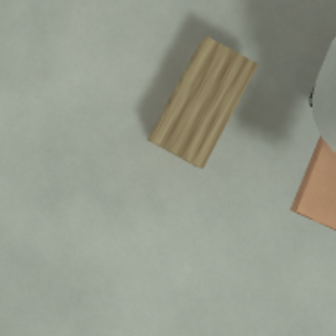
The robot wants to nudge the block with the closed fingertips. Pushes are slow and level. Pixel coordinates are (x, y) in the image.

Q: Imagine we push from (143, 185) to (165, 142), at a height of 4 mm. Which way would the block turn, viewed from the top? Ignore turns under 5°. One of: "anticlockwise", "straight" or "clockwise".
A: straight
